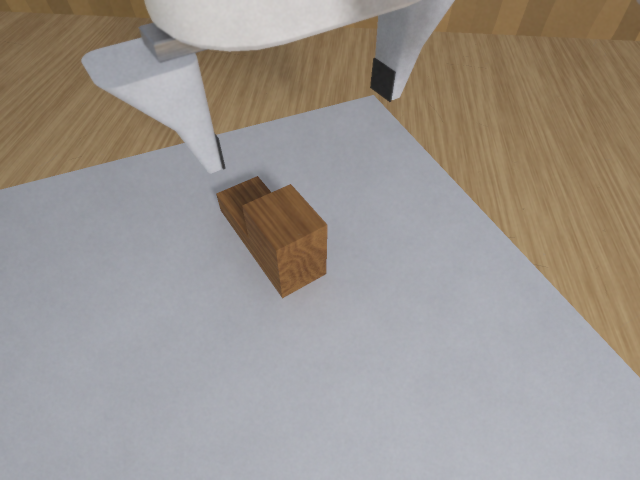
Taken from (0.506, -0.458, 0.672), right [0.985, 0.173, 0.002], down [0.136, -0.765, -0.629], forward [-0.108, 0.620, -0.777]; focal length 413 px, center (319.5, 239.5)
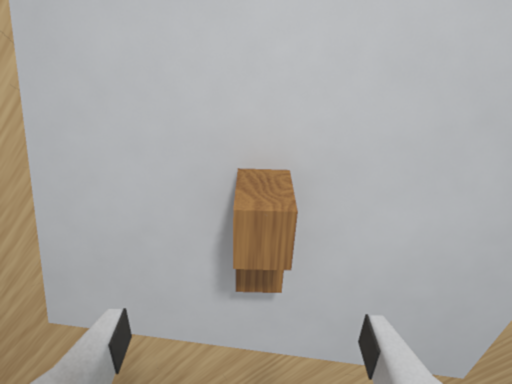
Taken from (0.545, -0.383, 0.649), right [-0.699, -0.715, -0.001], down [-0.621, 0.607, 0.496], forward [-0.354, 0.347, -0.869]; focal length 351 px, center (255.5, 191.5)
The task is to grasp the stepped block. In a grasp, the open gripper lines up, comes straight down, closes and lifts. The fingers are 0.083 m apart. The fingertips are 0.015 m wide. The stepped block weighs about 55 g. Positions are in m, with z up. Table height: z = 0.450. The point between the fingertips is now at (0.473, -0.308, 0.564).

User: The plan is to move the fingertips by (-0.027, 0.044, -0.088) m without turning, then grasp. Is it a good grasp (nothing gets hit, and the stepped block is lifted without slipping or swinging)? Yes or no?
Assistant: No

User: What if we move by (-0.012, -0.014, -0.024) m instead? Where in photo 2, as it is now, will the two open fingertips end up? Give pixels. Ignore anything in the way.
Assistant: (191, 273) and (390, 278)
